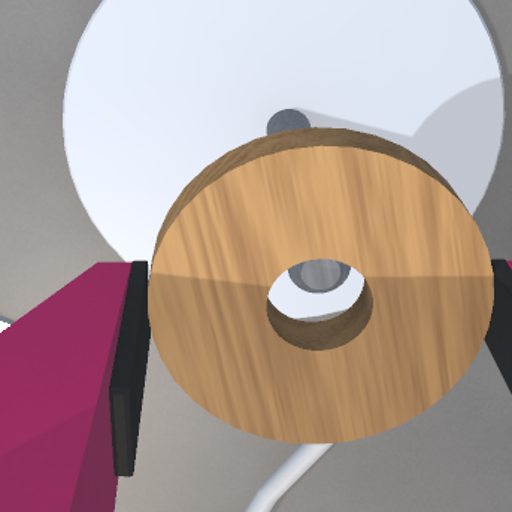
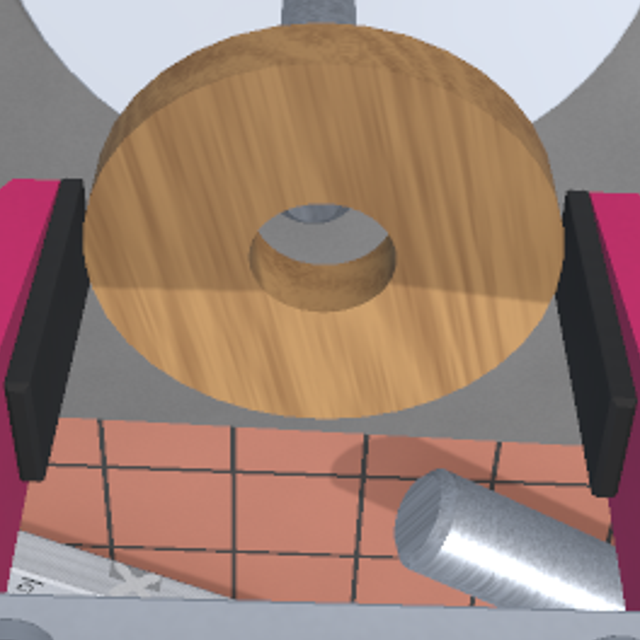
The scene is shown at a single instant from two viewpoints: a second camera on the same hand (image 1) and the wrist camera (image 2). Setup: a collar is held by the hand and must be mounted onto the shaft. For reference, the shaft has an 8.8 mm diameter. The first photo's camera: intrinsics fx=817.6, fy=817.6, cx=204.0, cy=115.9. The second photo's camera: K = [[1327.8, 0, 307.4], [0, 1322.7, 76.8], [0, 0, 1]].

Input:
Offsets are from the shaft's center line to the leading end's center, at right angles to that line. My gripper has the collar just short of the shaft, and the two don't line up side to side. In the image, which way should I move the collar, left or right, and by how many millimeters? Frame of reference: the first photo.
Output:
Right, 1.1 mm
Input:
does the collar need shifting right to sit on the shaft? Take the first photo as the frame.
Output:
yes
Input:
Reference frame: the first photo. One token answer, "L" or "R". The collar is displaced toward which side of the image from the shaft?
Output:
L
